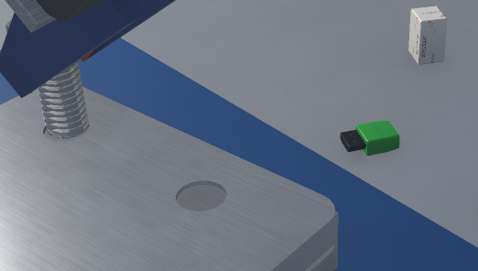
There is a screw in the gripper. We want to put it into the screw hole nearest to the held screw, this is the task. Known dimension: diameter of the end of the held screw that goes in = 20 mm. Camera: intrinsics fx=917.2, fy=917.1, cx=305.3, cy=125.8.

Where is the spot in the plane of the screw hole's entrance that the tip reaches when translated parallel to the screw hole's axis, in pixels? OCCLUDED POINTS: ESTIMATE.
[68, 129]
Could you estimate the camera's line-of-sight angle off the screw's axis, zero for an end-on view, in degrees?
58°
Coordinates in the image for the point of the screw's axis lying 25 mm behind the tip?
[59, 81]
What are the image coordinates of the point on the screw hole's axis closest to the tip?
[65, 127]
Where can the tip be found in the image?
[67, 127]
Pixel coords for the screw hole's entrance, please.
[66, 129]
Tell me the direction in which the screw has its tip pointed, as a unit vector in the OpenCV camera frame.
[0.01, 0.84, 0.54]
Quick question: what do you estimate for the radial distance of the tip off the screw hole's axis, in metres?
0.0011 m
